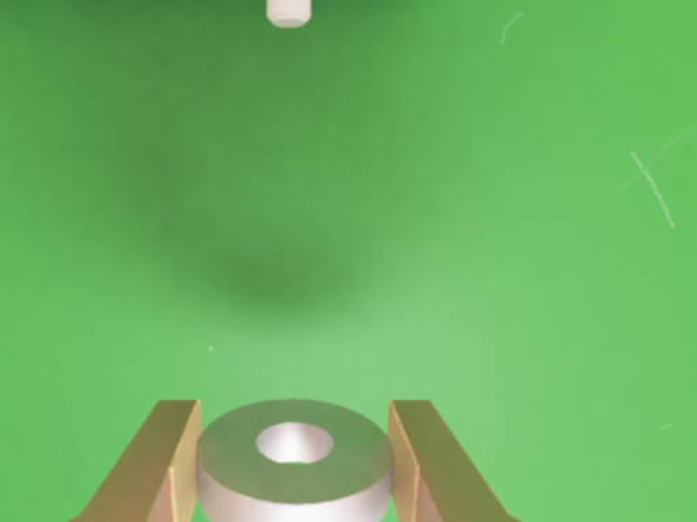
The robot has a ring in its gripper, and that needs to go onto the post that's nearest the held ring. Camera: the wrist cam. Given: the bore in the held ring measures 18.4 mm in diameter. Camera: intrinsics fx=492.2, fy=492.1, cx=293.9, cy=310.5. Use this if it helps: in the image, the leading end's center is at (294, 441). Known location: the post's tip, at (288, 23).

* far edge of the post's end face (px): (288, 27)
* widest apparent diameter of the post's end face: 31 px
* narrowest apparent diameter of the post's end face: 9 px
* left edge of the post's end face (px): (273, 23)
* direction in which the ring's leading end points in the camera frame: [0.02, -0.96, -0.28]
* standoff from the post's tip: 87.6 mm
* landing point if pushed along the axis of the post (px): (294, 32)
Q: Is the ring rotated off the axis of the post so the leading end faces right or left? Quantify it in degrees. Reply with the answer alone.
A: 1.2° right
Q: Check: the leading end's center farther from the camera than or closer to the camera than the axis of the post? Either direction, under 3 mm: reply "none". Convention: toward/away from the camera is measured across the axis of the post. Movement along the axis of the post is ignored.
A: farther
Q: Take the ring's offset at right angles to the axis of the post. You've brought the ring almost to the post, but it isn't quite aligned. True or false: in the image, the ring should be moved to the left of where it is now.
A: True
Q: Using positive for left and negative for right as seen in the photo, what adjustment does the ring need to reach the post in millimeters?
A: +1.1 mm
